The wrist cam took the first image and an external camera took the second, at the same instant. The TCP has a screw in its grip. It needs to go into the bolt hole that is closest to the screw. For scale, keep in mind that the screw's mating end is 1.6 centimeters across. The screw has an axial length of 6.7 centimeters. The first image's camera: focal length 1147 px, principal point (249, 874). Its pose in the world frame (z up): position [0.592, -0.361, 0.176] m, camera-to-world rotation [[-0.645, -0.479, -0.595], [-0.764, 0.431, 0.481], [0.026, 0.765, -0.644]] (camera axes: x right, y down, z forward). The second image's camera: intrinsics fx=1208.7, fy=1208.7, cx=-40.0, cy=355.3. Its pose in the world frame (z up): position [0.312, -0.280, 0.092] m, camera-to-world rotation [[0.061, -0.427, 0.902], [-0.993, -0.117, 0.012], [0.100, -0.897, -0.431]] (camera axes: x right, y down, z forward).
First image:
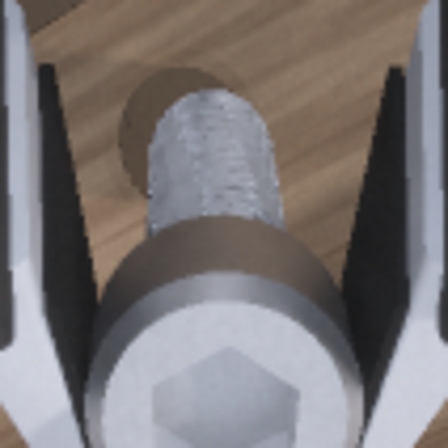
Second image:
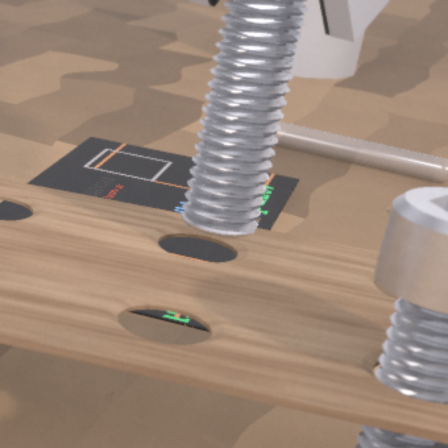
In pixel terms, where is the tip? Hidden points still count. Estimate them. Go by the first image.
(211, 159)
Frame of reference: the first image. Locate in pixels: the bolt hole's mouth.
(183, 145)
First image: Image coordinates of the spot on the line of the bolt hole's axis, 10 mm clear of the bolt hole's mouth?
(183, 174)
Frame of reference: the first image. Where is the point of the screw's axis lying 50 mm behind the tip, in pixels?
(221, 339)
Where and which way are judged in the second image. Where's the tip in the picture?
(218, 224)
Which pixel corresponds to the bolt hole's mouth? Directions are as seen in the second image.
(198, 244)
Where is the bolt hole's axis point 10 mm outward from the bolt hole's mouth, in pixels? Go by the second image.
(207, 198)
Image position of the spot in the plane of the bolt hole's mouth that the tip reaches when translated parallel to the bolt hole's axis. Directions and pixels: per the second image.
(213, 249)
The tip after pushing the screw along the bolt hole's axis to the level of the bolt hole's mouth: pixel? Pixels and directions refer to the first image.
(211, 144)
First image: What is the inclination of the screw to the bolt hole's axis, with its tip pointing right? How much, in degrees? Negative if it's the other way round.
-1
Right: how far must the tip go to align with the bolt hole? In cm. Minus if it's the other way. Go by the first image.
-0.36
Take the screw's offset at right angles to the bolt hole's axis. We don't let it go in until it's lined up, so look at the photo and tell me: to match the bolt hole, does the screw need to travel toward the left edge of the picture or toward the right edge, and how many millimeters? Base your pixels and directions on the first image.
Toward the left edge, 3.6 mm
